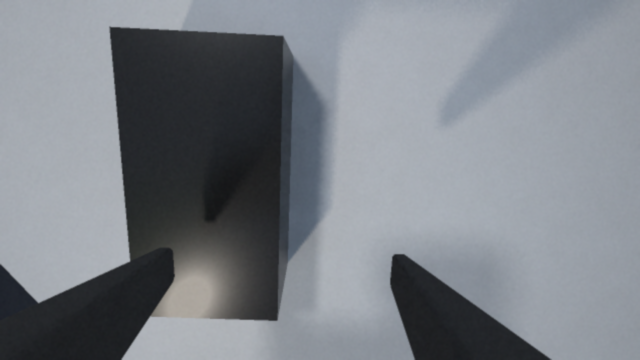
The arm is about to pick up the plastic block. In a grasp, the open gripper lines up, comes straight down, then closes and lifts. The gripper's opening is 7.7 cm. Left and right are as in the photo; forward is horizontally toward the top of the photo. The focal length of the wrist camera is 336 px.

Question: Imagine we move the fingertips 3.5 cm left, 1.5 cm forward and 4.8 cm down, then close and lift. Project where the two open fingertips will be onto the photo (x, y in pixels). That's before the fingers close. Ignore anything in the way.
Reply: (139, 187) and (299, 192)

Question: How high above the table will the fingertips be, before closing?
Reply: 2.7 cm

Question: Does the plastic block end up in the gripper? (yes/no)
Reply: yes

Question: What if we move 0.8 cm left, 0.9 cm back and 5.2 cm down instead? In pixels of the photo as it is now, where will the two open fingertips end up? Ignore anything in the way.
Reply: (203, 231) and (353, 235)

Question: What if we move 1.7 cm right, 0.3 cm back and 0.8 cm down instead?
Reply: (227, 260) and (429, 265)

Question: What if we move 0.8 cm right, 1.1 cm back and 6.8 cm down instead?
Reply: (241, 225) and (378, 229)

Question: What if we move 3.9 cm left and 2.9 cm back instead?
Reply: (75, 336) and (283, 340)

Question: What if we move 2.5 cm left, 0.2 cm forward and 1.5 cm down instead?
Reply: (126, 241) and (321, 246)

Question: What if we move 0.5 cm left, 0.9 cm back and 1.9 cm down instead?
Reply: (182, 261) and (367, 266)

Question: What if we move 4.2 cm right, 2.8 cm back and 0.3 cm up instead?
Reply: (293, 337) and (502, 341)

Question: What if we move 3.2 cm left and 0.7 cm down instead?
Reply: (95, 255) and (302, 261)
